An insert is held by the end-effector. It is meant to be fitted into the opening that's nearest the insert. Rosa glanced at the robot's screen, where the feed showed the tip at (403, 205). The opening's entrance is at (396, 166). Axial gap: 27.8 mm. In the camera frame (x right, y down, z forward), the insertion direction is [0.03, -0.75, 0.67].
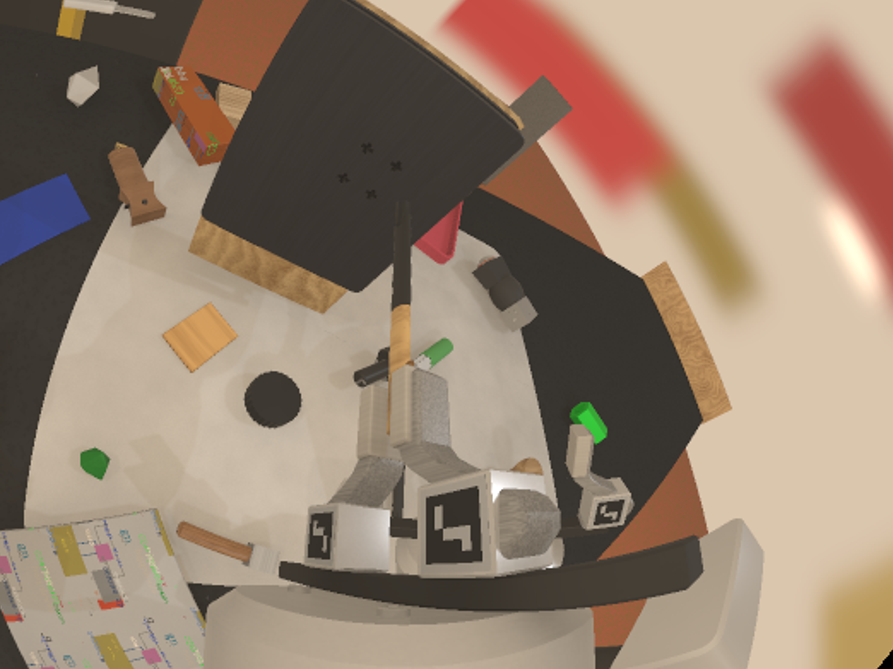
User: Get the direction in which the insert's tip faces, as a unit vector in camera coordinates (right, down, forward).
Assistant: [0.01, -0.73, 0.68]

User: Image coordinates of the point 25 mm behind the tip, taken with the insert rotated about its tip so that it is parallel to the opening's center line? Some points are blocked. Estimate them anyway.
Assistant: (400, 254)

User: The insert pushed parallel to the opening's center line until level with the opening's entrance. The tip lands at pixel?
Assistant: (404, 164)

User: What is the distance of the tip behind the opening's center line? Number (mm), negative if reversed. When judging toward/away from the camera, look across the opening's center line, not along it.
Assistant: -1.3

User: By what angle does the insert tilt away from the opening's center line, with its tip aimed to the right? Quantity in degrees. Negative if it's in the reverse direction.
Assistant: -1

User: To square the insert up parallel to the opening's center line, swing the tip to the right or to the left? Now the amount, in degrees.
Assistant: 1° right

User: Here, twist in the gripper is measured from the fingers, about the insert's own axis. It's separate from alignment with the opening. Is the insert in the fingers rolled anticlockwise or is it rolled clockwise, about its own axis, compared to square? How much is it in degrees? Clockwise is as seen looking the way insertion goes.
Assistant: Unclear from this view: somewhere between 27° clockwise and 12° anticlockwise. A closer look or another angle would help.

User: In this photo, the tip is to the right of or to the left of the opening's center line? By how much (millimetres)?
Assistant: 3.5 mm right

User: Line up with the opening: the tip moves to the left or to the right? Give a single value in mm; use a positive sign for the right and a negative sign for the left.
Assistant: -3.5

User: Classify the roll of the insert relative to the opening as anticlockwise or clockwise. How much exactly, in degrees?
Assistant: Unclear from this view: somewhere between 24° clockwise and 15° anticlockwise. I'd look again from closer, or from another side.
